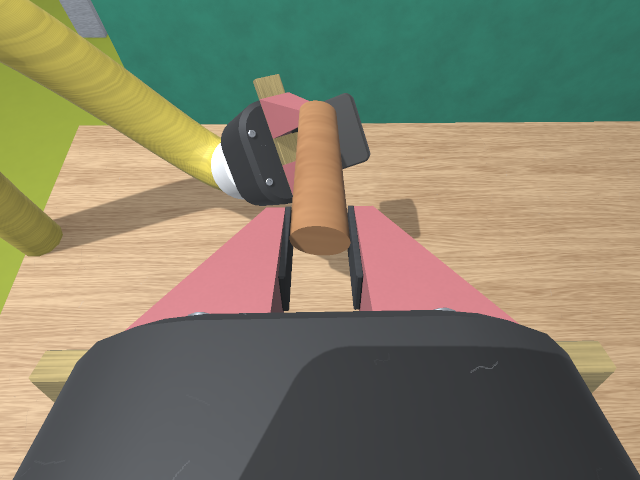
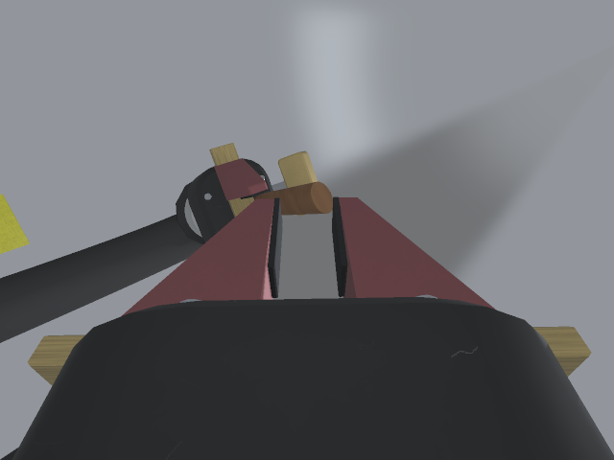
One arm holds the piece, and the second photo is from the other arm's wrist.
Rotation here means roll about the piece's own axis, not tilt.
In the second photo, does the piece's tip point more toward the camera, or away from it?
toward
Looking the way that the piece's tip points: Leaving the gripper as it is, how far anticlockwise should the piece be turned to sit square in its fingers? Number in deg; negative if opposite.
+9.8
